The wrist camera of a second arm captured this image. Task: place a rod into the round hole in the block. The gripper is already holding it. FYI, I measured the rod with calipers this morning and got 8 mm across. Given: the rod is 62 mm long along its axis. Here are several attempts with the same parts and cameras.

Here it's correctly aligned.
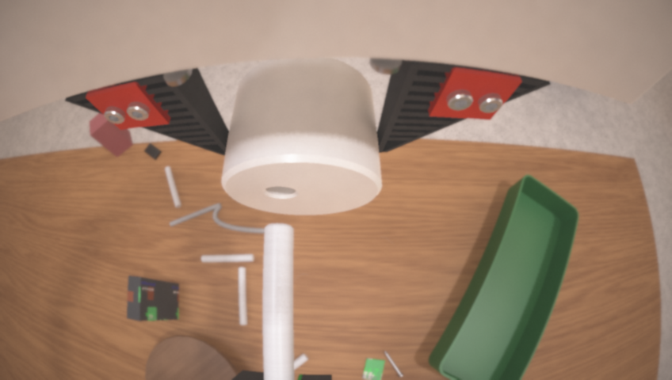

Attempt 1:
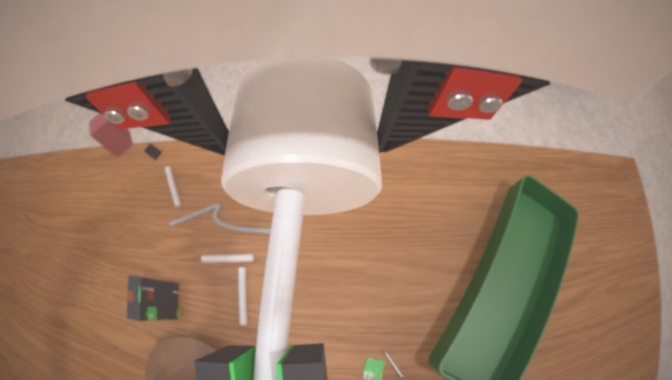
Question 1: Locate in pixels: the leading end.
(291,192)
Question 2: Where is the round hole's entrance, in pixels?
(280,192)
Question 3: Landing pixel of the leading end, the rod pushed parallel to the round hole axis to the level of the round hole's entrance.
(291,190)
